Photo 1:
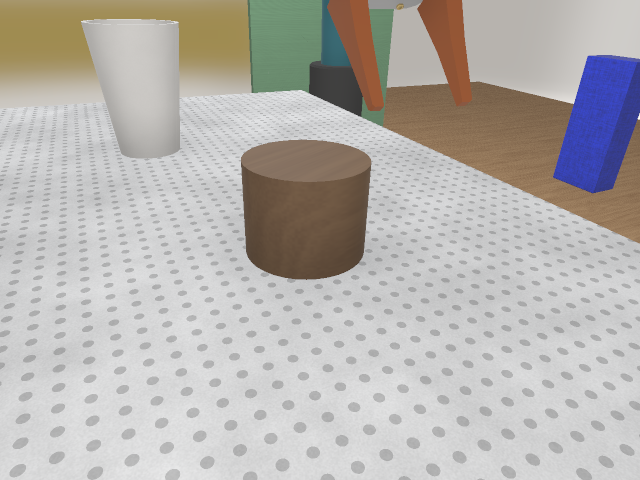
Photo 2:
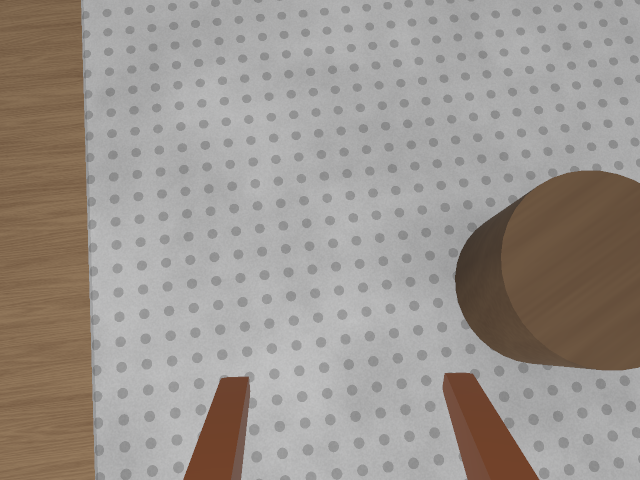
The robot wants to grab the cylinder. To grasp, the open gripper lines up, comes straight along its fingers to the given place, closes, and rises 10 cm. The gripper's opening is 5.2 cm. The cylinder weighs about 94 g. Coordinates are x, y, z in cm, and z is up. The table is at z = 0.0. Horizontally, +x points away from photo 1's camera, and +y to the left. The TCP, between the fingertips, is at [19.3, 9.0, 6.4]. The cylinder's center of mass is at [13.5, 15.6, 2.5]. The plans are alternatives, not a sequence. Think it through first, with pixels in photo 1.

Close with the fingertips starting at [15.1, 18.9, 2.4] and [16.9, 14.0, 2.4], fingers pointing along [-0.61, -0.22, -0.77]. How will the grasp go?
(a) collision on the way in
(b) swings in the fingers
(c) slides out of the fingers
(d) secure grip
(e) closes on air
Open fingertips: [246, 193] and [335, 183]
Their height above the table: 2.4 cm
Way in: clear.
The fingers overlap it by 1.3 cm from their tips.
They meet a corner or a slope.
That's too steep for friction to hold.
Answer: c

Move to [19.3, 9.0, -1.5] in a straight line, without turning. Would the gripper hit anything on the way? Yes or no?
Path of the gripper's tip: [422, 106] to [406, 226]
Height above the table: 6.4 cm to -1.5 cm
After 6.3 cm, a finger hits the table at [371, 209].
Answer: Yes
